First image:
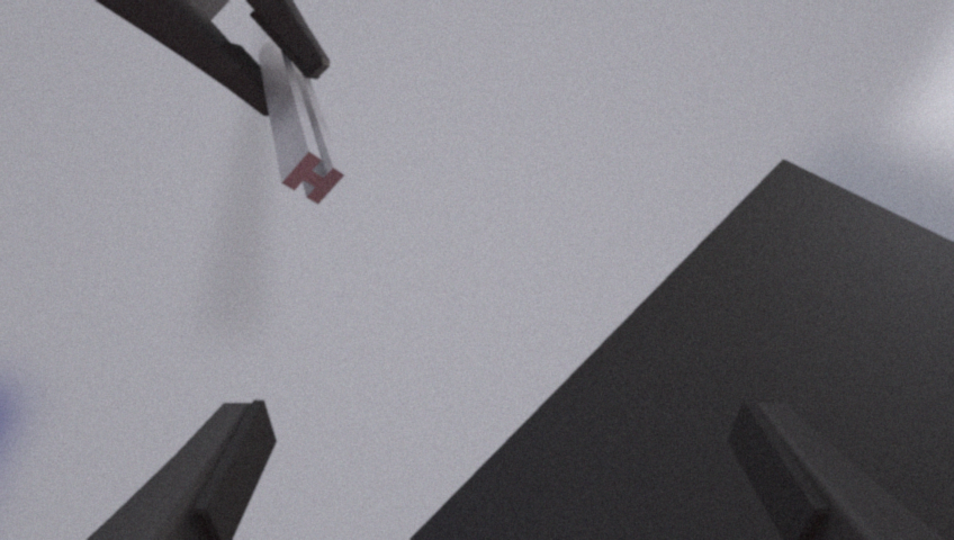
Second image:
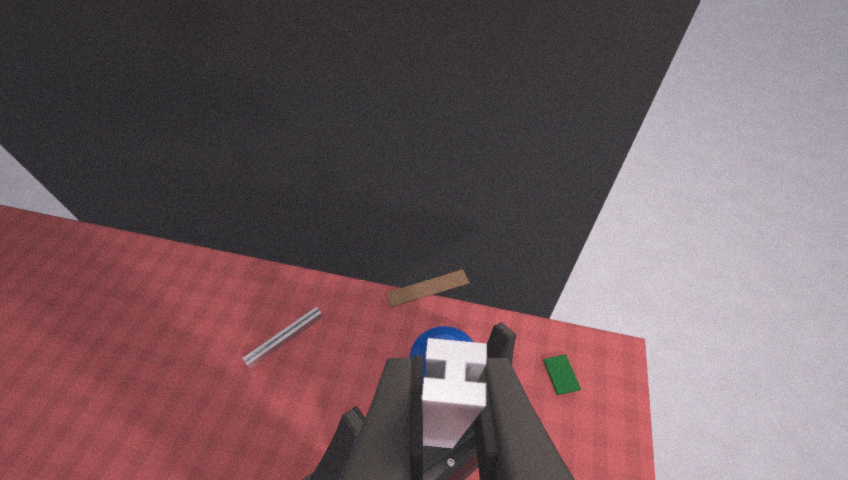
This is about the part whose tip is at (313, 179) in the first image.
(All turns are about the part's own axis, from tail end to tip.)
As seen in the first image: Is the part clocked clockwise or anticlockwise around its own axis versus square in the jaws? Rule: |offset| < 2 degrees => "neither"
anticlockwise
